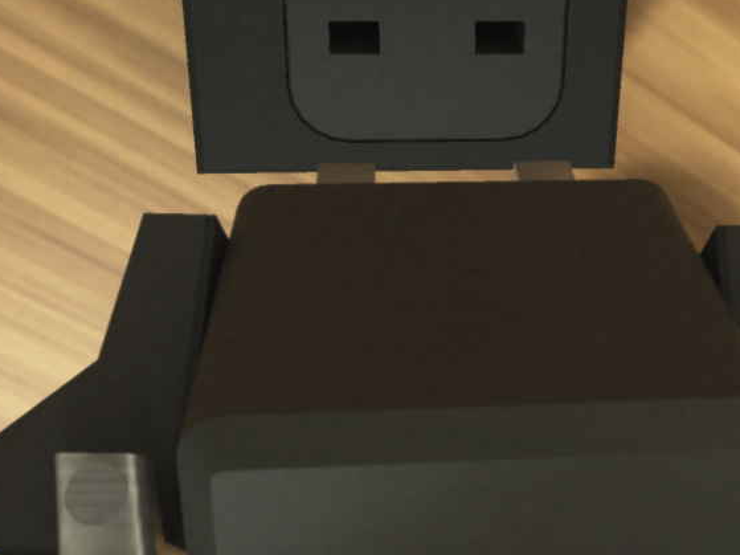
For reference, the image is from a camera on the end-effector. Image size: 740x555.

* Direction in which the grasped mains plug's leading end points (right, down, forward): [-0.11, -0.41, 0.90]
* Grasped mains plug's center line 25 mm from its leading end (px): (459, 287)
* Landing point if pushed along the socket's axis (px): (427, 46)
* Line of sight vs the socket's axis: 18°

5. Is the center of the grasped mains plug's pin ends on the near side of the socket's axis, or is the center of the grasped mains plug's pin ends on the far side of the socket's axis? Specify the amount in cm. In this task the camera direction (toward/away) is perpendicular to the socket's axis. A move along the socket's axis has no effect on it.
0.13 cm to the far side

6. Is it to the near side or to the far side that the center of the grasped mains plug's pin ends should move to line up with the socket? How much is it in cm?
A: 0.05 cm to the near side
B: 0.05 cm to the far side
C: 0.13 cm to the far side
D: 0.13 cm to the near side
D
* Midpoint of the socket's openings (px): (427, 37)

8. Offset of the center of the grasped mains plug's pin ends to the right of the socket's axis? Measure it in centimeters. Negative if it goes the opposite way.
-0.03
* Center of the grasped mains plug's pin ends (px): (444, 176)
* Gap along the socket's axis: 4.73 cm
